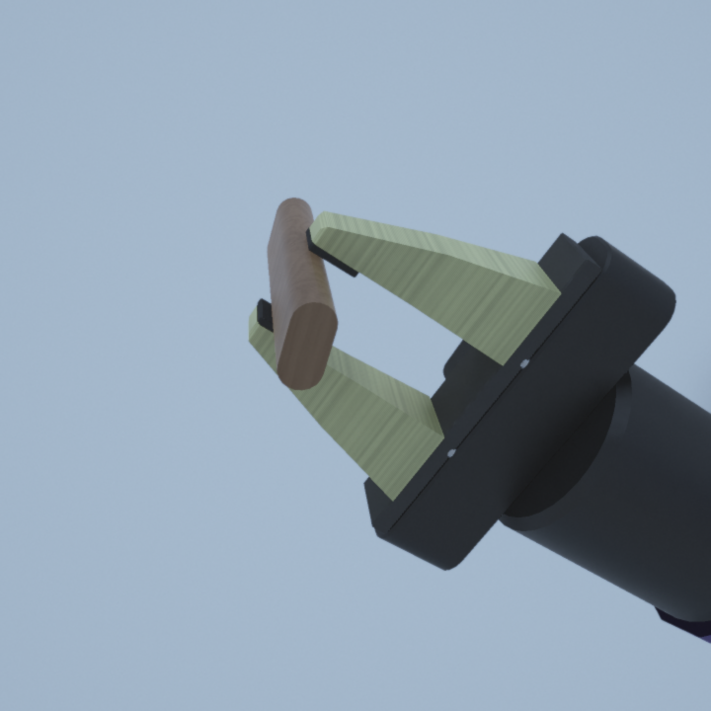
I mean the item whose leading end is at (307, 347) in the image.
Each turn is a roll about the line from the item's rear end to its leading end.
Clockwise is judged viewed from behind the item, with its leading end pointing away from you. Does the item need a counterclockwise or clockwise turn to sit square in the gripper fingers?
counterclockwise
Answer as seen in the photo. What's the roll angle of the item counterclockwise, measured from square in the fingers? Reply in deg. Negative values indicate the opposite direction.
+18
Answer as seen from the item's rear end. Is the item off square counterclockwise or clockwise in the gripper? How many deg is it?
clockwise, 18°
